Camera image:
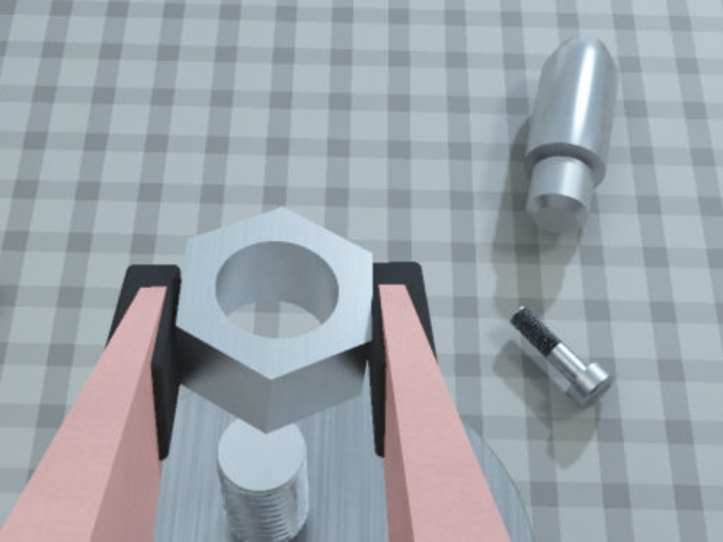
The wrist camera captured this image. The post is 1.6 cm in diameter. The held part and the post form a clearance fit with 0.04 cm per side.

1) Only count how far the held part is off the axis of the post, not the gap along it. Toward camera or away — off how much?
2 mm toward the camera.
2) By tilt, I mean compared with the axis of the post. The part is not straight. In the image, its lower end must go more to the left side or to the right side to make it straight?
right
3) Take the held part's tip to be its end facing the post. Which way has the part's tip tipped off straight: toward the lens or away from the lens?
Toward the lens, by 6°.
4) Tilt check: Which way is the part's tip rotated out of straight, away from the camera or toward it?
The tip is rotated 6° toward the camera.
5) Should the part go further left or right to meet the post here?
left
